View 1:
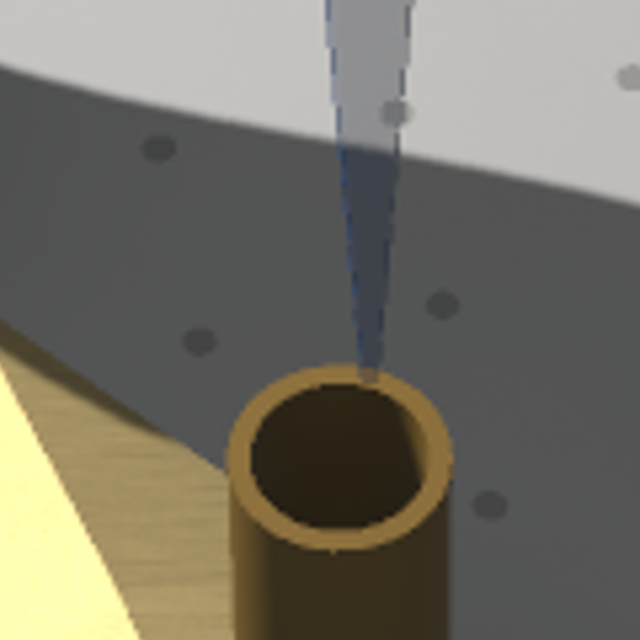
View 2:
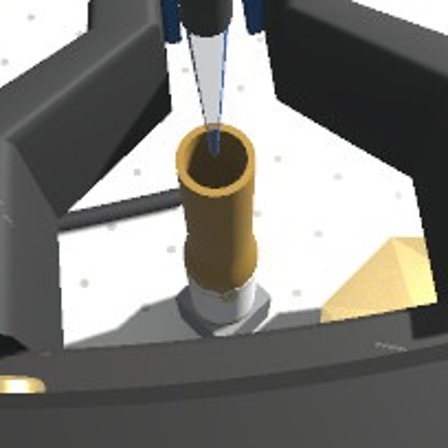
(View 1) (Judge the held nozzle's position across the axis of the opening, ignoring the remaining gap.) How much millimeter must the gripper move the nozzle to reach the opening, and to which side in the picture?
2.2 mm to the left

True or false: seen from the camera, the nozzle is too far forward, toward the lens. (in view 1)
False

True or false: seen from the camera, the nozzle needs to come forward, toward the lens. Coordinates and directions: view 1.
True
